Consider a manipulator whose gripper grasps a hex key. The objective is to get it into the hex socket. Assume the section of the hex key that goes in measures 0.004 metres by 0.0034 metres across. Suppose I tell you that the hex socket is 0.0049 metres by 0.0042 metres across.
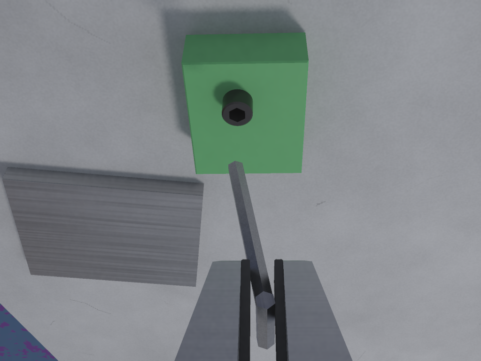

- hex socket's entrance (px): [237, 115]
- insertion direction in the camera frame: [0.02, -0.72, 0.70]
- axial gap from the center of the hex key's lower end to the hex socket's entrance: 19 mm
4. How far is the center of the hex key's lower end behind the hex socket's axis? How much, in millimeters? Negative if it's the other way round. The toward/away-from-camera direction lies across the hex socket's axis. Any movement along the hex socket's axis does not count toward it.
0
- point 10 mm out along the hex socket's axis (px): [236, 140]
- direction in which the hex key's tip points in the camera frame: [-0.15, -0.70, 0.69]
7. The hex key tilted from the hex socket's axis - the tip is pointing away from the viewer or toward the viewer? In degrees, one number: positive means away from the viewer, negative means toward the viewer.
1
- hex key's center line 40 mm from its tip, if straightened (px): [229, 314]
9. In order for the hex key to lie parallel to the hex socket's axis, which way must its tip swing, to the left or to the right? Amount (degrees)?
right, 10 deg
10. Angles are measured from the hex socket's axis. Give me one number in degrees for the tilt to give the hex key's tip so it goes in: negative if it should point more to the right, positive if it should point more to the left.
-10°
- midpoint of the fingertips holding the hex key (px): [262, 269]
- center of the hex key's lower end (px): [235, 166]
